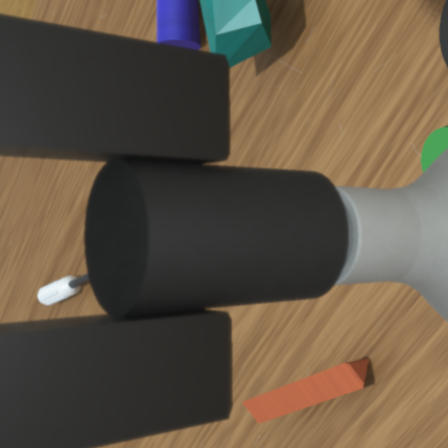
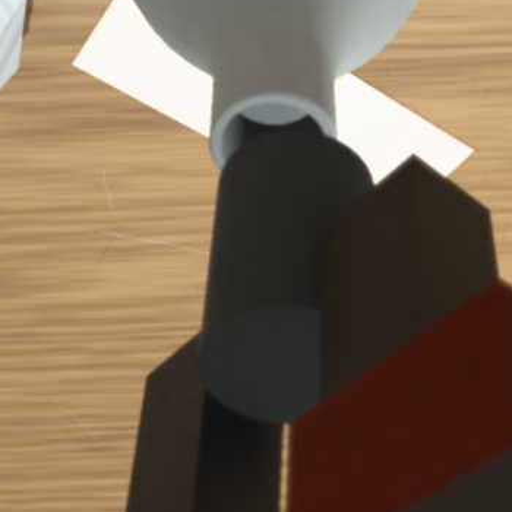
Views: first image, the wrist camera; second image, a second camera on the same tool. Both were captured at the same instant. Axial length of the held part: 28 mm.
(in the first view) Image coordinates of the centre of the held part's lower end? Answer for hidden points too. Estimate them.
[310, 234]
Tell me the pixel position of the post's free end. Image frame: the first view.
[326, 235]
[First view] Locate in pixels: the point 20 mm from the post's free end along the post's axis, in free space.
[209, 235]
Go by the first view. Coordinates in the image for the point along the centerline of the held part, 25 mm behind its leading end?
[139, 237]
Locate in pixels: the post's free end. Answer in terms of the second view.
[273, 146]
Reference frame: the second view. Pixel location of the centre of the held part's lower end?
[296, 191]
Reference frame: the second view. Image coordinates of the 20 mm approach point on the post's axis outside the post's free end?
[273, 262]
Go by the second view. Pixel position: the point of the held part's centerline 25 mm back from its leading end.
[290, 347]
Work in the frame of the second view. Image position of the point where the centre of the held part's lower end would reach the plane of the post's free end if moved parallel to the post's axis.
[296, 160]
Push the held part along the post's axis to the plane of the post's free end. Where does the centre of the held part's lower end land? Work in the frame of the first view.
[341, 234]
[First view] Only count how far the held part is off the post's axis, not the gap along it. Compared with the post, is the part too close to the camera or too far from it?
Too close
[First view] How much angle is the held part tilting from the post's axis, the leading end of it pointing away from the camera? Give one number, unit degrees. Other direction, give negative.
-2.3
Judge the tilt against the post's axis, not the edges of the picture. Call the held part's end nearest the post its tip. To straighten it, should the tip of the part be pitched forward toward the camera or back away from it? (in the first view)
The tip should be pitched back away from the camera.
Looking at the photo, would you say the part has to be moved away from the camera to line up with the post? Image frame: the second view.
No
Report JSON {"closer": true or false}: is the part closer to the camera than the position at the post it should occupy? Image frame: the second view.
{"closer": false}
